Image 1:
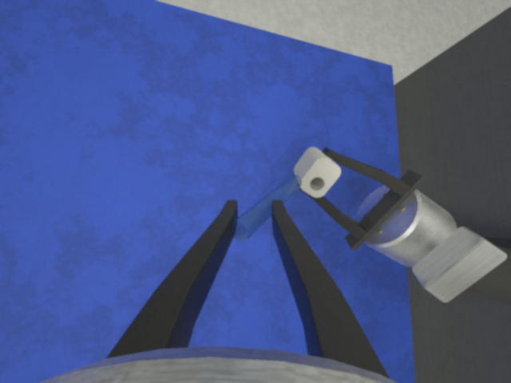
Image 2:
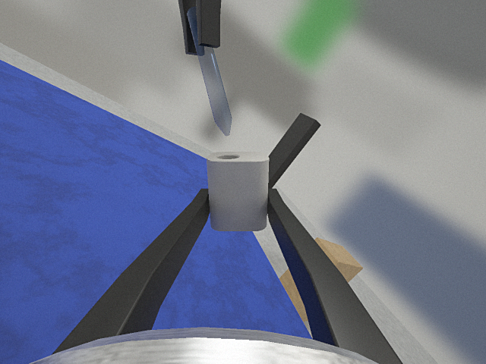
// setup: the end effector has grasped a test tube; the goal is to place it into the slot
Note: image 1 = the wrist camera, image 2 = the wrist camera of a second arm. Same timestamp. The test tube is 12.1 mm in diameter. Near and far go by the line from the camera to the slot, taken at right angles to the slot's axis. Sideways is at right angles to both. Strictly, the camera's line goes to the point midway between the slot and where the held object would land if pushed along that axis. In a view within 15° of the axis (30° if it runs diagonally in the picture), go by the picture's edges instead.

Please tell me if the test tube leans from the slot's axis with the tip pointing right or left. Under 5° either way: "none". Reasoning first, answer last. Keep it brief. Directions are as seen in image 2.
Tip at [227, 135]
50 mm back along its center line: [209, 68]
If it were straight, that would be at [225, 51]
The difference has a component of 16.9 px left
At about 1.54 px/mm, that's 16.9 / 1.54 = 11.0 mm
Its back end leans asin(11.0 / 50) = 13° that way, so its tip points right
Final answer: right
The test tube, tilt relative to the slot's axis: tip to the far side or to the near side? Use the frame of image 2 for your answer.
near side
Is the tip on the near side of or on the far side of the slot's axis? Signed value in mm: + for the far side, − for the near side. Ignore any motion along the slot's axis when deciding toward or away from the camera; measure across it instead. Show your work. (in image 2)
Image 2: tip at [227, 135], slot at [227, 156]
Image 1: tip at [299, 178], slot at [317, 184]
Let g be the gap along the axis, d the offset away from image 2's camera, and s the offset to the right in image 2
s ≈ 0.1 mm
In image 2 it looks 14.4 mm out along the axis: 0.98 g + 0.21 d = 14.4
In image 1 it looks -12.6 mm out along the axis: 0.43 g - 0.79 d - 0.43 s = -12.6
Solving: g = 10.1 mm, d = 21.4 mm
Final answer: 21.4
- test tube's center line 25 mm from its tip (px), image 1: [288, 187]
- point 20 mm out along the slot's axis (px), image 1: [322, 193]
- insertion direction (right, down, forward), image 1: [0.01, -0.39, 0.92]
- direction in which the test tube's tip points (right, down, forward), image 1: [0.49, -0.34, 0.81]
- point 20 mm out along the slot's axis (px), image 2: [226, 122]
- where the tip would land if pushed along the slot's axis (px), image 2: [227, 149]
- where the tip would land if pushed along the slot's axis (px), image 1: [297, 174]
